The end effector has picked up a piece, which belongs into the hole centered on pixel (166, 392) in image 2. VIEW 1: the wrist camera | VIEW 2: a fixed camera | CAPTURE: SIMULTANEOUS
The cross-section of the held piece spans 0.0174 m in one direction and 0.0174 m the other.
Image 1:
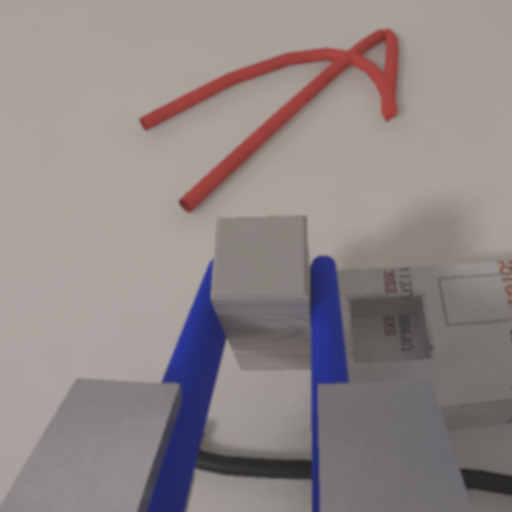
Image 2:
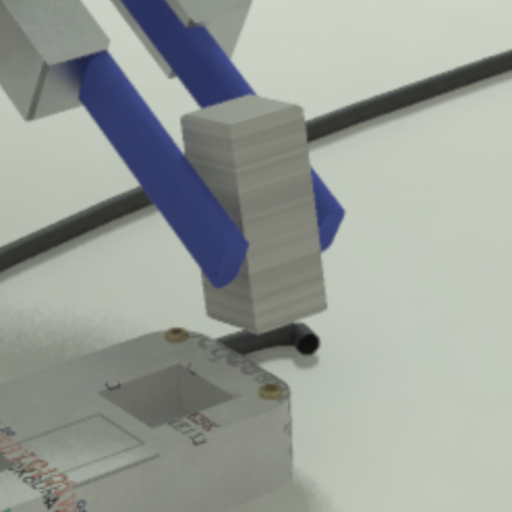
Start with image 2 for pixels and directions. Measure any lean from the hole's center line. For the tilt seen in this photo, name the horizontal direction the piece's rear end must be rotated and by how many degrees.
Right, 5°
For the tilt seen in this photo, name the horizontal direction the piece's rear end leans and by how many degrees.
Left, 5°
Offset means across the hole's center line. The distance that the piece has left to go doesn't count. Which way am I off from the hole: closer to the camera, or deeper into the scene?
Deeper into the scene.
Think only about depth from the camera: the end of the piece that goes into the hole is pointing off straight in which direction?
Toward the camera
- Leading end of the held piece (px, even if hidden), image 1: (277,337)
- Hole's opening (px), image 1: (389,326)
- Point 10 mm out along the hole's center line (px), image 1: (393,305)
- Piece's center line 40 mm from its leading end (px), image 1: (261,261)
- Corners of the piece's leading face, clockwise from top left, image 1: (246,309), (309,307), (310,367), (244,368)
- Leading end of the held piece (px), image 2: (267,315)
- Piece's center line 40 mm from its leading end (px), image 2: (242,123)
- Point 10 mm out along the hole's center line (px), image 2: (164,346)
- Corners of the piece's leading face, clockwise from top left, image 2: (212,319), (276,297), (322,312), (258,334)
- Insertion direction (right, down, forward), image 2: [0.07, 0.90, 0.43]
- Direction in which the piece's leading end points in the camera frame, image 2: [0.15, 0.94, 0.30]
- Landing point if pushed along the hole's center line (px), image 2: (268,340)
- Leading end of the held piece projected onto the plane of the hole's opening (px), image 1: (279,348)
